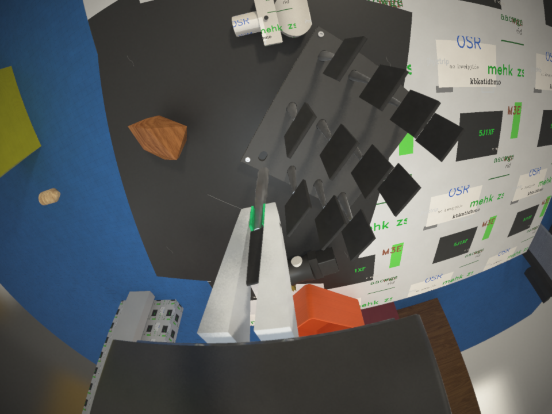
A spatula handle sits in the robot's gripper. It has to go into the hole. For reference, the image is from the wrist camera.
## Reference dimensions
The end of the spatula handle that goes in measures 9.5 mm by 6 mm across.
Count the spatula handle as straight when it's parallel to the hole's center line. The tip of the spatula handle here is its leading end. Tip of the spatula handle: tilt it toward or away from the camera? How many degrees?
Away, 2°
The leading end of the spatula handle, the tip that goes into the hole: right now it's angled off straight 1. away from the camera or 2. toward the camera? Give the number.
2
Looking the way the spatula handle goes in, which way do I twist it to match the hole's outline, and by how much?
Counterclockwise, 36°
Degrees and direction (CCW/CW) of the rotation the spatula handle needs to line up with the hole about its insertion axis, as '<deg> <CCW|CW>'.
36 CCW
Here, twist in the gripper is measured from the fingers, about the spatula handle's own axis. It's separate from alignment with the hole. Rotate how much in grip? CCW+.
-12°
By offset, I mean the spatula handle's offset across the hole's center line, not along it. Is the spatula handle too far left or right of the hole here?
right
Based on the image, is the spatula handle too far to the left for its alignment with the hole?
No
